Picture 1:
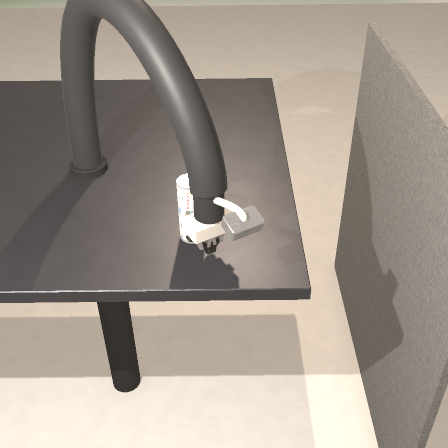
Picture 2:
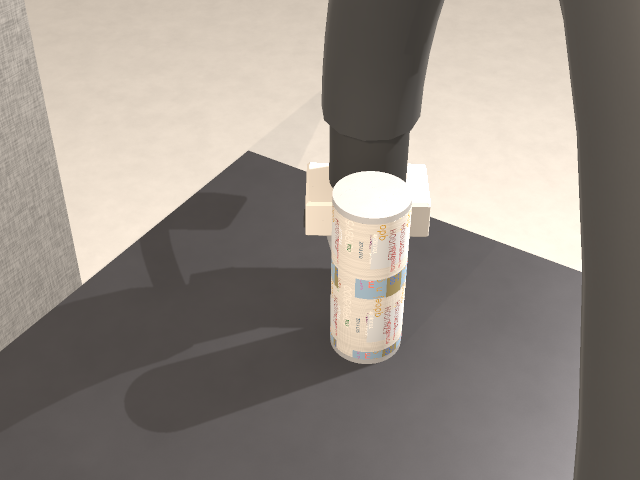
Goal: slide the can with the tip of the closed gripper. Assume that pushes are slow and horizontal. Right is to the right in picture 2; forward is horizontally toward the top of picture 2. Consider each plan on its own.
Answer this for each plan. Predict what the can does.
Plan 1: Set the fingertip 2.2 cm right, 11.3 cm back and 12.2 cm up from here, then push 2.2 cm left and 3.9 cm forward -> It starts to tip over.
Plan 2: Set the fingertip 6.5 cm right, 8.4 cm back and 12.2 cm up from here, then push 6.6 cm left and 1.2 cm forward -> It starts to tip over.
